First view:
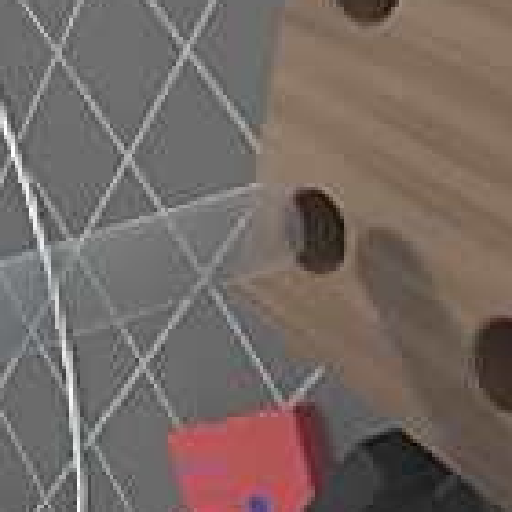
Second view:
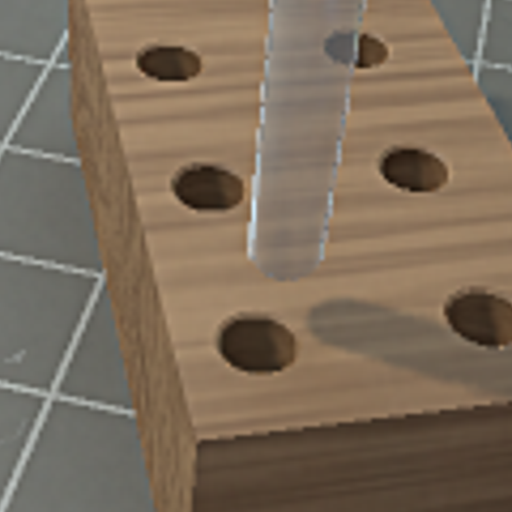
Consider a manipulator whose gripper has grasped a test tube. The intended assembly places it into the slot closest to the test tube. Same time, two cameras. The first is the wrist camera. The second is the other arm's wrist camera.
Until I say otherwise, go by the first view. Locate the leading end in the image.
(279, 221)

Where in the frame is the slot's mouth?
(312, 233)

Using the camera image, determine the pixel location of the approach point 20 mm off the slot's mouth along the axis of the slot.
(192, 259)

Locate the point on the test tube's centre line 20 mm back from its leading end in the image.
(139, 266)

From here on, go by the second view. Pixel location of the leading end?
(285, 253)

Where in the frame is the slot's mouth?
(258, 341)

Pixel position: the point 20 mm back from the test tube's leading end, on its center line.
(298, 150)

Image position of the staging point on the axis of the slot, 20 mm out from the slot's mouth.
(271, 233)

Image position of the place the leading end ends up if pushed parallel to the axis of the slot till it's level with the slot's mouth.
(277, 310)

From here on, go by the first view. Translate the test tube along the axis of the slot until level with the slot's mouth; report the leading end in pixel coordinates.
(343, 208)

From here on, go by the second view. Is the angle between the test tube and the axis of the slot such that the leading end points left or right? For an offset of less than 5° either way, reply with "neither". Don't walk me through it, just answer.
neither

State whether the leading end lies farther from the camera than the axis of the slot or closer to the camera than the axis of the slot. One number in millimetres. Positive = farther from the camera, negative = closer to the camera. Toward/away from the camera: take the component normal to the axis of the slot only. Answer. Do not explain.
6.5

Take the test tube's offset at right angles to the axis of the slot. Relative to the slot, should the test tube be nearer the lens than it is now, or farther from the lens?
Nearer

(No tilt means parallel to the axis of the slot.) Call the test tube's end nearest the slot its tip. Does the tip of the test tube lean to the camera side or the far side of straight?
It leans to the far side, by 7.9°.
